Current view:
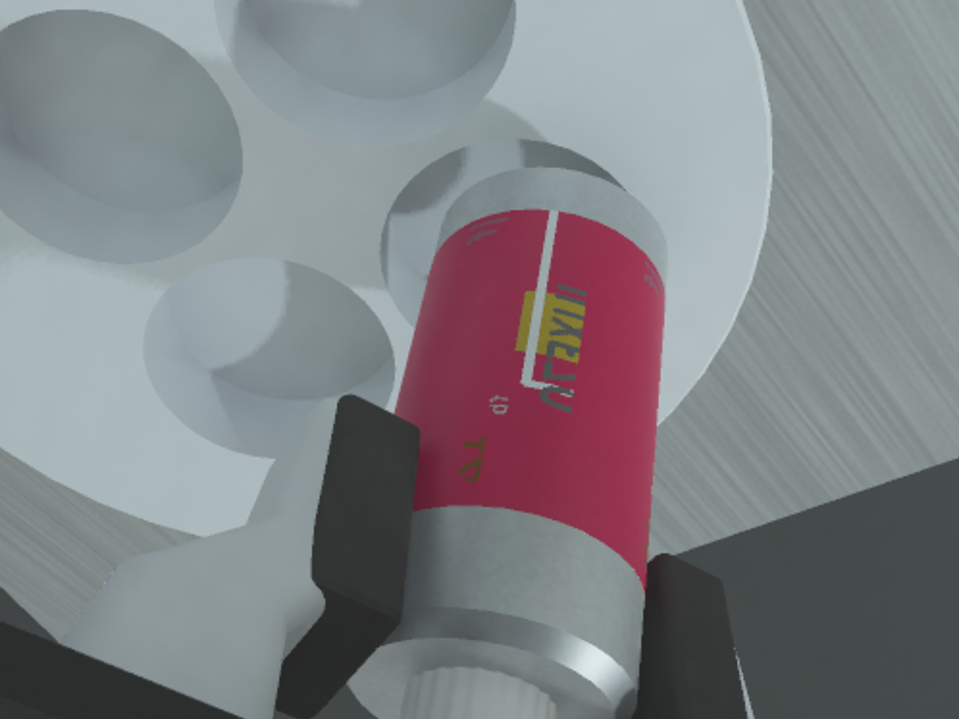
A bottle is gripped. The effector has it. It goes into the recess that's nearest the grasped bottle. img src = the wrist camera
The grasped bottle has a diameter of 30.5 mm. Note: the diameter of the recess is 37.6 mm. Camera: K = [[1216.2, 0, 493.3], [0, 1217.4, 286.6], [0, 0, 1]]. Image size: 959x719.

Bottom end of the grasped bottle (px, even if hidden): (554, 243)
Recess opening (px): (513, 259)
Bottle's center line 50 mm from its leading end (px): (501, 575)
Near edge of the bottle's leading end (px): (550, 168)
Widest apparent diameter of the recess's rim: 267 px
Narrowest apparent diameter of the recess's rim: 225 px
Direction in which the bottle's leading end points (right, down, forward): [0.15, -0.73, 0.67]
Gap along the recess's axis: 5 mm
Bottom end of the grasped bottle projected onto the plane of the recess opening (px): (553, 222)
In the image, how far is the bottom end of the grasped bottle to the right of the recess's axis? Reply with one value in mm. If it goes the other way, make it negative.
6
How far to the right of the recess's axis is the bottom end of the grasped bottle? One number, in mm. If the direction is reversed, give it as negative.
6
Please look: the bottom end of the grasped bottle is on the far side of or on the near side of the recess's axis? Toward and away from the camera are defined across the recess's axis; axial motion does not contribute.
Near side
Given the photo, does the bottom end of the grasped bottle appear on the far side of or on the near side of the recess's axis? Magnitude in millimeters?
Near side, 6 mm
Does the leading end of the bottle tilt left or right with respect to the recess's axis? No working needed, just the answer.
Right
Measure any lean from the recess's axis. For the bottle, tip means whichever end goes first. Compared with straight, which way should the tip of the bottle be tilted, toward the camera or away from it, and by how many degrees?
Away from the camera, 13.7°
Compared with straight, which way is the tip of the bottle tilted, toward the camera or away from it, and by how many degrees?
Toward the camera, 13.7°
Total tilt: 15.8 degrees
